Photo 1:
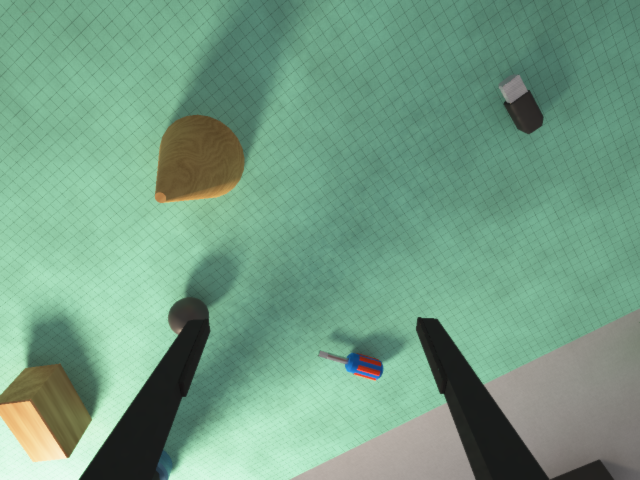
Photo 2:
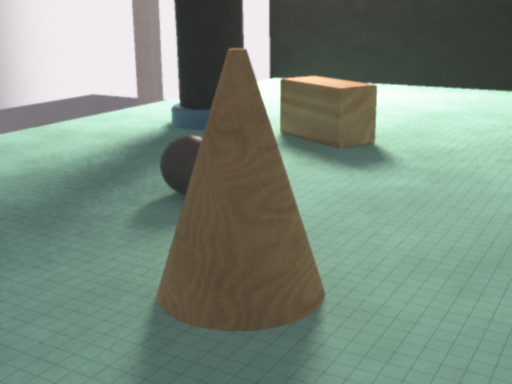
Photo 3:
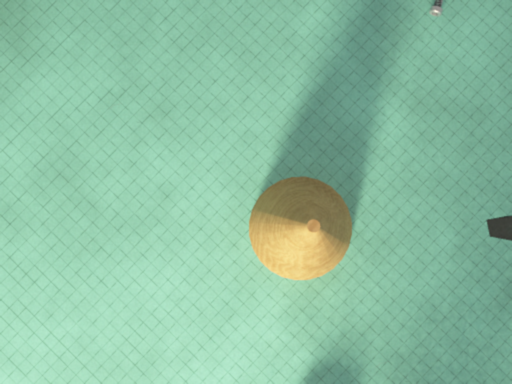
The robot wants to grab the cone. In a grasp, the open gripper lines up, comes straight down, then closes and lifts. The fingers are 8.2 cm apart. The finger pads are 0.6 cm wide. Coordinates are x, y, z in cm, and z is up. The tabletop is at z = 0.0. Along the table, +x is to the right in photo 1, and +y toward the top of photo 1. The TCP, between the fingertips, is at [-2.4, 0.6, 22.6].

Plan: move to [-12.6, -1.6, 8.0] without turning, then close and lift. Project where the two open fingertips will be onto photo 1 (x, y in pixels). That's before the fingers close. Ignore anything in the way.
[123, 228] and [232, 228]

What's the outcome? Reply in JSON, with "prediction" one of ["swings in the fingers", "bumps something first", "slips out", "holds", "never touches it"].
{"prediction": "never touches it"}
